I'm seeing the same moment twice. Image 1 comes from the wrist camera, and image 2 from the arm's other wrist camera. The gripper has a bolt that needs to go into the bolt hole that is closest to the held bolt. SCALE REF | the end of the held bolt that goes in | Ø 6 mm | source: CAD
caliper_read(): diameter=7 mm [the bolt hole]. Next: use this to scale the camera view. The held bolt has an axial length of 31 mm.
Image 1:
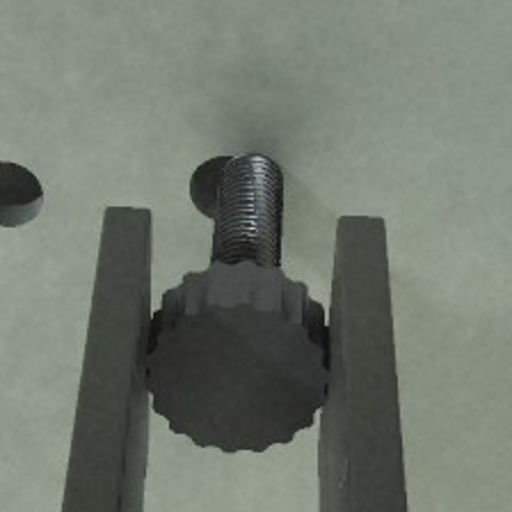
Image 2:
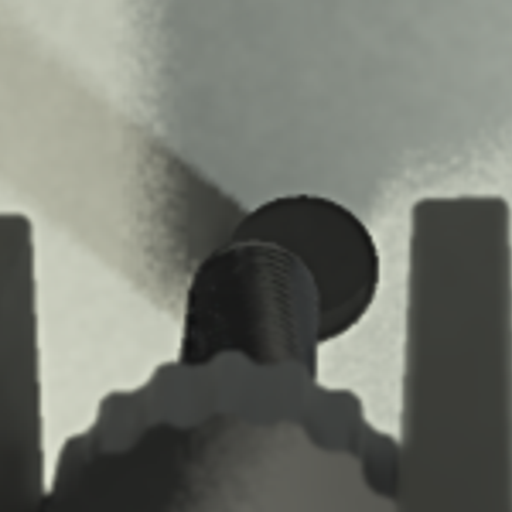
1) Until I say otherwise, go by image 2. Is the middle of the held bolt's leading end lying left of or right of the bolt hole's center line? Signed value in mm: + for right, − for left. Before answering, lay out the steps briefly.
Tip at [253, 300], bolt hole at [300, 270]
Gap along the axis ≈ 0.2 mm
Pushed straight in, it lands at [253, 299]
Its miss has a component of 45.0 px left
Scale that way ≈ 22.51 px/mm
Offset = 45.0 / 22.51 = 2.0 mm
=> -2.0
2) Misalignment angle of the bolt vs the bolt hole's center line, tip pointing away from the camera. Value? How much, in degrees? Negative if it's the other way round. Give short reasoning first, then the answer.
Tip at [253, 300]
20 mm back along its center line: [235, 483]
If it were straight, that would be at [237, 481]
The difference has a component of 2.5 px away from the camera
At about 24.5 px/mm, that's 2.5 / 24.5 = 0.1 mm
Its back end leans asin(0.1 / 20) = 0° that way
=> 0
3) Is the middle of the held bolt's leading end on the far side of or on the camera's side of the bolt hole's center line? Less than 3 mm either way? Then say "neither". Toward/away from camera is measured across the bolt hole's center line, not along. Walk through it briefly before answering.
Image 2: tip at [253, 300], bolt hole at [300, 270]
Image 1: tip at [251, 179], bolt hole at [227, 189]
Let g be the gap along the axis, d the offset away from image 2's camera, and s the offset to the right in image 2
s ≈ -2.0 mm
In image 2 it looks 1.4 mm out along the axis: 0.34 g + 0.94 d + 0.02 s = 1.4
In image 1 it looks -1.1 mm out along the axis: 0.51 g - 0.86 d - 0.05 s = -1.1
Solving: g = 0.1 mm, d = 1.5 mm
=> neither
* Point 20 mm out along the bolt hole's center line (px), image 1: [214, 314]
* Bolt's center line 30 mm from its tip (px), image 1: [236, 375]
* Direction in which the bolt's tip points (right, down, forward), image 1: [0.08, -0.61, 0.79]
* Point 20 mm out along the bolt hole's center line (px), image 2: [291, 446]
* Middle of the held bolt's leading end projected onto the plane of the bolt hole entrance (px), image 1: [251, 179]
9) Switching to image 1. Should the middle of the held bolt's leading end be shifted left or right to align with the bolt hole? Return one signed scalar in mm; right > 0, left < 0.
-2.1
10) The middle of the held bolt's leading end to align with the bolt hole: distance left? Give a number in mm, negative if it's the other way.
+2.1
